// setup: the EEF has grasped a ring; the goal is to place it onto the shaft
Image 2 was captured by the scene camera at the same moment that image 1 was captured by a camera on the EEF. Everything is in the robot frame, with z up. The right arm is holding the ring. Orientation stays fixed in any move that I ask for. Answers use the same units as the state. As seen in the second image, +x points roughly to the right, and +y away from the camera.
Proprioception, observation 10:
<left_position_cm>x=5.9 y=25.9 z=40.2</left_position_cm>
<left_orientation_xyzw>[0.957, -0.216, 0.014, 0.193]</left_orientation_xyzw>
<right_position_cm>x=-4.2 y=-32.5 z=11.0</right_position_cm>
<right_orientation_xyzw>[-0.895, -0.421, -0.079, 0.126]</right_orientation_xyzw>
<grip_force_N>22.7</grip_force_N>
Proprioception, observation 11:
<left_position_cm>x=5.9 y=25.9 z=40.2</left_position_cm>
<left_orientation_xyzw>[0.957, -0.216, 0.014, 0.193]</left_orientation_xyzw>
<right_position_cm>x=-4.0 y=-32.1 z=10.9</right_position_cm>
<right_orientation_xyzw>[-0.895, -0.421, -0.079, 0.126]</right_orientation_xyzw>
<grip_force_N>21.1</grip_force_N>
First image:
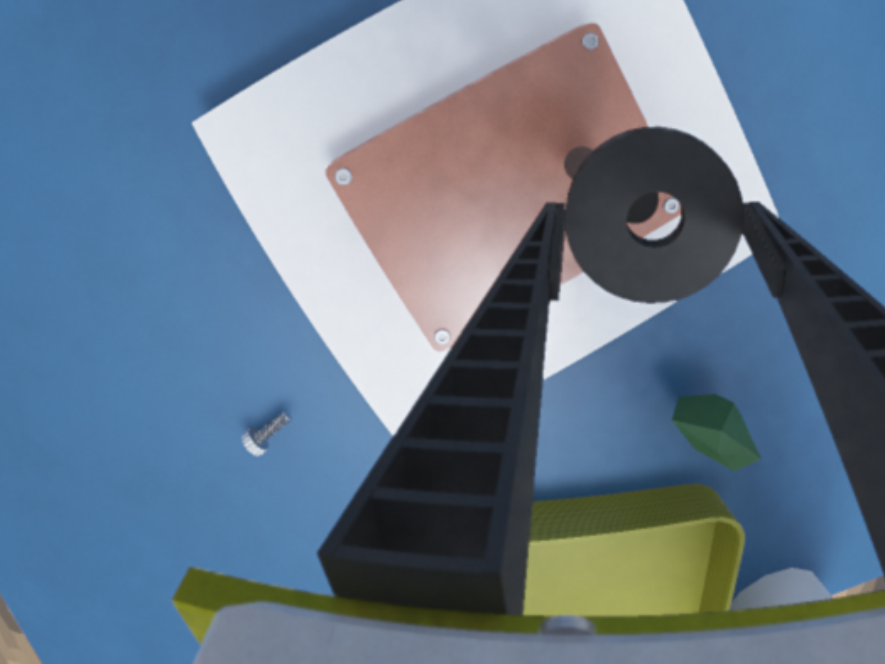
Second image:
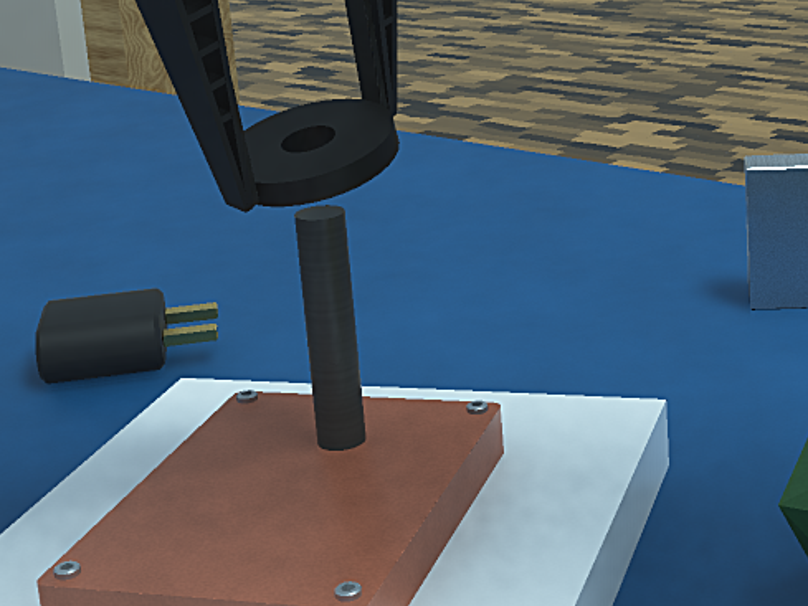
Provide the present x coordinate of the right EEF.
-4.0

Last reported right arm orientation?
[-0.895, -0.421, -0.079, 0.126]

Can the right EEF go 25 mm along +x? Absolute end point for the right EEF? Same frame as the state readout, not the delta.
x=-1.5 y=-32.1 z=10.9
